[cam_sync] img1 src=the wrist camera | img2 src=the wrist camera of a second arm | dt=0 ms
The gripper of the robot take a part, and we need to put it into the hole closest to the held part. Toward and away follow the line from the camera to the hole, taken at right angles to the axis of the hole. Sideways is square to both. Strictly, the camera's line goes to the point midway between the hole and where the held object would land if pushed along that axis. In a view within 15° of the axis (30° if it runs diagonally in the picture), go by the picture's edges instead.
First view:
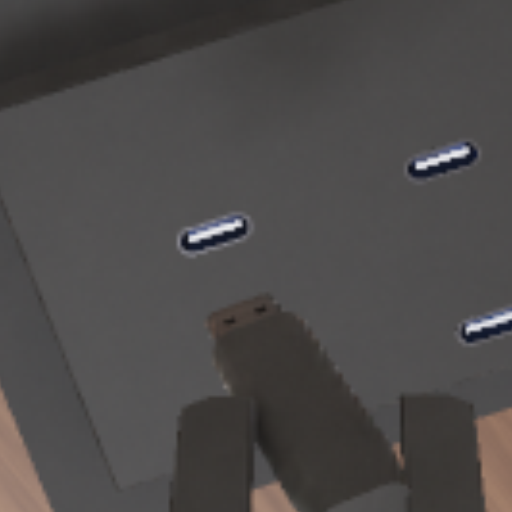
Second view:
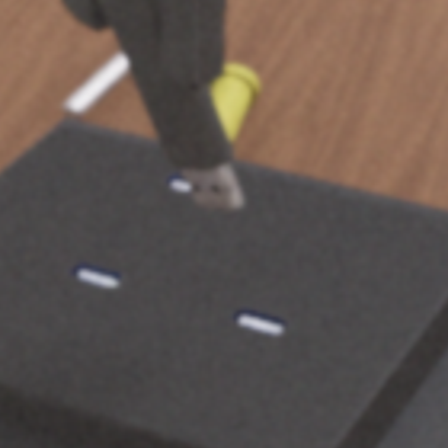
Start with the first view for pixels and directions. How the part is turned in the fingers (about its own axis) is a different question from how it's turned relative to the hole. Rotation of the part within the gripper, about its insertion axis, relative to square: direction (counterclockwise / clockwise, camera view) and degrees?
counterclockwise, 11°
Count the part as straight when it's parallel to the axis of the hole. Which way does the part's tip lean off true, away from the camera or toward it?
Toward
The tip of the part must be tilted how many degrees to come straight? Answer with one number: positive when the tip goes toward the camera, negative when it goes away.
-2°
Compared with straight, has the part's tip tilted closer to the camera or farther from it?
Closer to the camera.
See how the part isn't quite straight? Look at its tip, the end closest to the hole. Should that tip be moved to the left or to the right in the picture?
Right
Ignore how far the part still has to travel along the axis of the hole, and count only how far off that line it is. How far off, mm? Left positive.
-2 mm
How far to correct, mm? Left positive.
2 mm
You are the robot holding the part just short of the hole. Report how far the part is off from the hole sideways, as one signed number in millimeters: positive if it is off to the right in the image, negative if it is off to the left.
+2 mm
